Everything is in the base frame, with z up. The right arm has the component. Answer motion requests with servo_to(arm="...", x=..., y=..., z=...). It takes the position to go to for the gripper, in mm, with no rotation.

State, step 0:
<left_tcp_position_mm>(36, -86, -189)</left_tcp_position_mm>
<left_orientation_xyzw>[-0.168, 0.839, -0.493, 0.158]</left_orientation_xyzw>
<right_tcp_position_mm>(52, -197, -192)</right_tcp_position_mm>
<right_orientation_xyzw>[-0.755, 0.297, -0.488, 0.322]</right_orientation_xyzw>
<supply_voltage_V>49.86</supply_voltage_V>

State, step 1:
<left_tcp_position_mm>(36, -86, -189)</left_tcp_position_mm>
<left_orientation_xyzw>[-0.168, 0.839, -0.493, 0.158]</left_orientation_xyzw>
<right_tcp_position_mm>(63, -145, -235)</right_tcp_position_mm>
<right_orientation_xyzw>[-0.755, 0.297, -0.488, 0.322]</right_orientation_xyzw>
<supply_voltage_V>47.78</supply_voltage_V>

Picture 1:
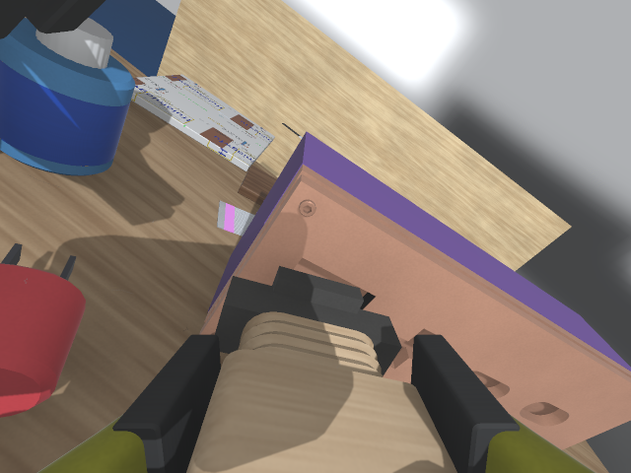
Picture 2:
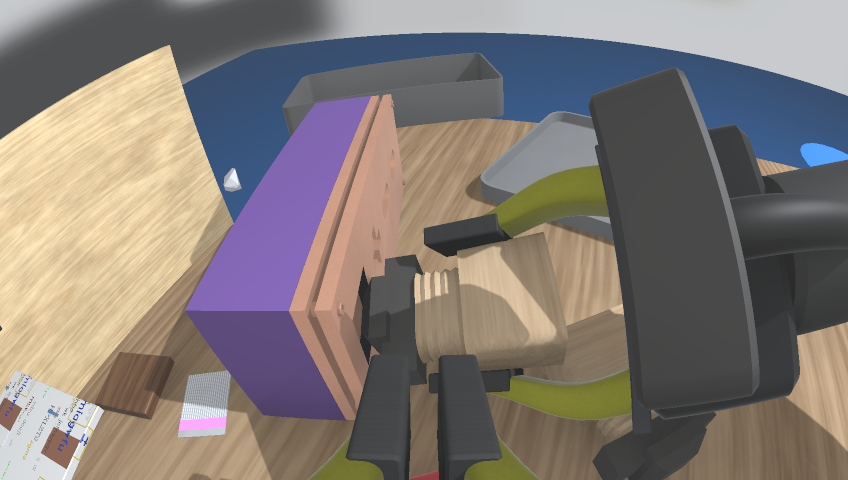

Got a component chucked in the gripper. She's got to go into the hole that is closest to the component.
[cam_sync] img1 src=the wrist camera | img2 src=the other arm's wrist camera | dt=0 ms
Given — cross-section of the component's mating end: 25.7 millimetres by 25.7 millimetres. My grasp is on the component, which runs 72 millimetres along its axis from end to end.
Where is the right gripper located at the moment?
(63, -145, -235)
